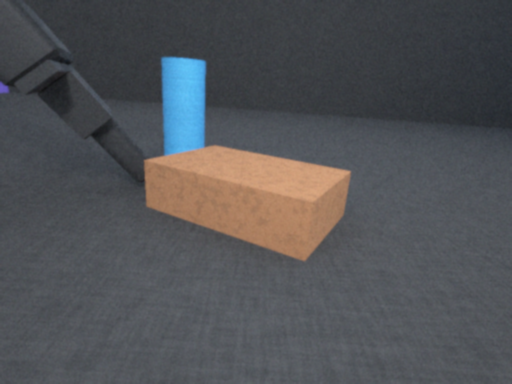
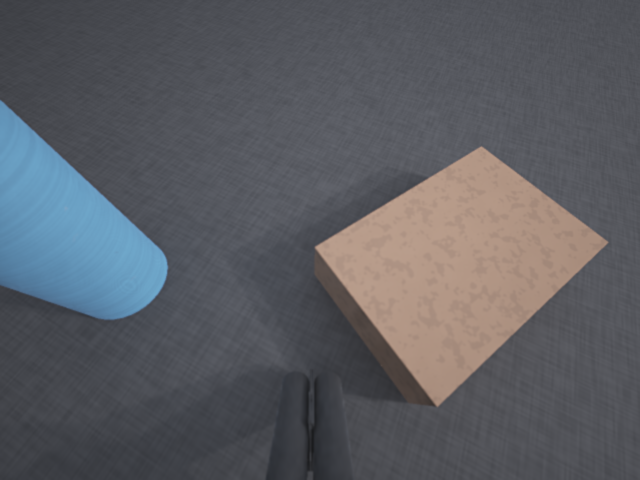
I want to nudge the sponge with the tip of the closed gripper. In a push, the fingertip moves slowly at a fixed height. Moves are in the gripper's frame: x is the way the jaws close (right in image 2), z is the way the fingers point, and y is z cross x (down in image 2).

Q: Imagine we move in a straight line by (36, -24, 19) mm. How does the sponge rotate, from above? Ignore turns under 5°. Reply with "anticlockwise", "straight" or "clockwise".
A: straight

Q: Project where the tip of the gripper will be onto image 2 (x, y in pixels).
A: (397, 309)

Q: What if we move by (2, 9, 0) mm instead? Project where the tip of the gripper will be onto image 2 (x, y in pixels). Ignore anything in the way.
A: (317, 409)
